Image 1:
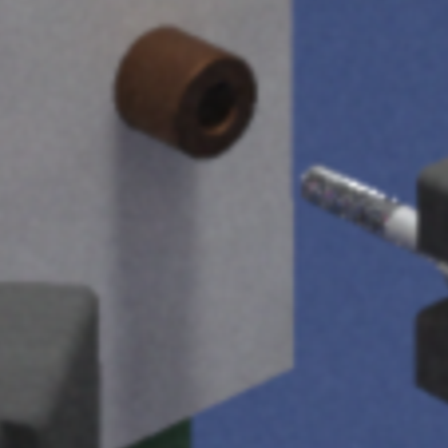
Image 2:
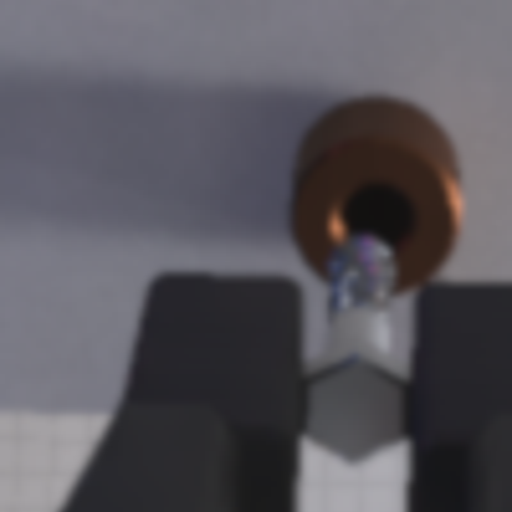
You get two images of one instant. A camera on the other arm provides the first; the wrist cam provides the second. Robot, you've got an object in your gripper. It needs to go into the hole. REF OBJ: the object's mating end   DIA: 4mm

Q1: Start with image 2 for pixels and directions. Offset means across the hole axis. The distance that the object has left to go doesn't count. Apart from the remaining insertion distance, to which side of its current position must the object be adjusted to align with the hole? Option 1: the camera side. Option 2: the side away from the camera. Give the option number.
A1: 2

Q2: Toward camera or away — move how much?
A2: 3.6 mm away from the camera.

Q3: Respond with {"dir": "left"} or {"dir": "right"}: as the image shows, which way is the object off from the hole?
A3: {"dir": "left"}
